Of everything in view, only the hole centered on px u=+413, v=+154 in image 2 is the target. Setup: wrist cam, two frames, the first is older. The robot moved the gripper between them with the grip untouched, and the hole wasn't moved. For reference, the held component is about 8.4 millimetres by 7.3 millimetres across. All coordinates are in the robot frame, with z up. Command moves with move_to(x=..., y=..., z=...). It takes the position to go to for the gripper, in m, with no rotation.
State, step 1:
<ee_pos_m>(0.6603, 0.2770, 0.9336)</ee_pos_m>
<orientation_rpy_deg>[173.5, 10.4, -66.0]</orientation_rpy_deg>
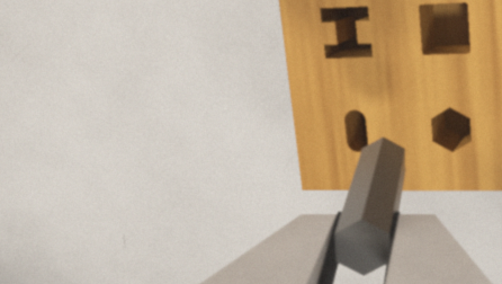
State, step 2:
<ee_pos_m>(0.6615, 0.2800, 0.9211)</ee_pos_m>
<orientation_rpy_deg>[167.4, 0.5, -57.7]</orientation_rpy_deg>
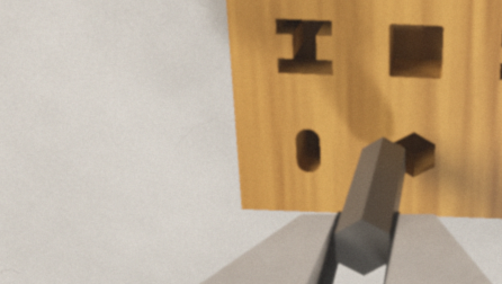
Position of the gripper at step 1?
(0.6603, 0.2770, 0.9336)
